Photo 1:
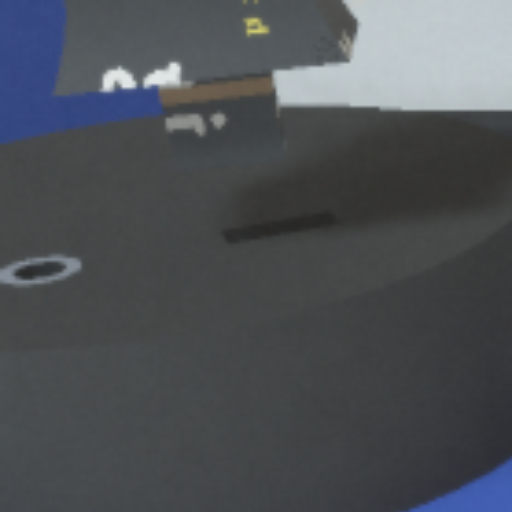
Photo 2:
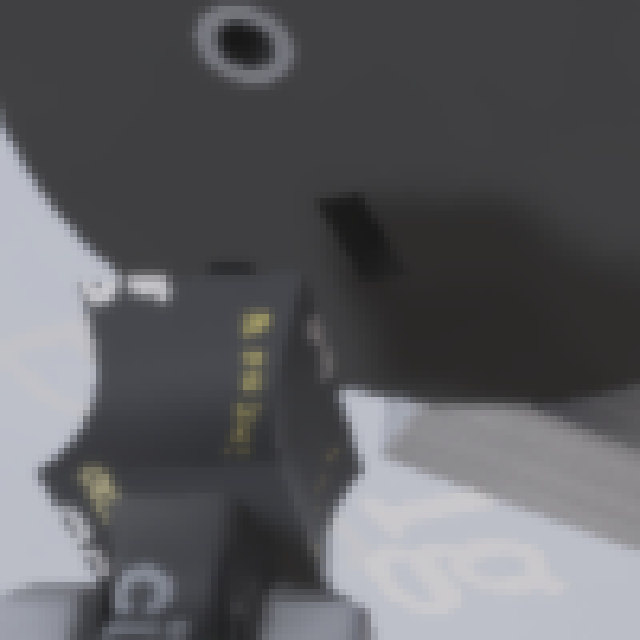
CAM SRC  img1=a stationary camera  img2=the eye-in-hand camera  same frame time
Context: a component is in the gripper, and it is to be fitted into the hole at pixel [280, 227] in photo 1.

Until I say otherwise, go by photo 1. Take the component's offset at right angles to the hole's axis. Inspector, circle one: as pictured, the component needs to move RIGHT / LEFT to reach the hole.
Right

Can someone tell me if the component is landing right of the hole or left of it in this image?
It's landing left of it.

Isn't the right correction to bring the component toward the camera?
No

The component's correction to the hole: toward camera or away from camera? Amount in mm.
Away from camera, 7.9 mm.

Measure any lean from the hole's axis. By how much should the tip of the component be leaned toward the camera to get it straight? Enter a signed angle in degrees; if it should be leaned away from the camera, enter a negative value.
-3°

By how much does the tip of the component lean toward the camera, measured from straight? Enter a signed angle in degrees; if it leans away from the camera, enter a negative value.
3°
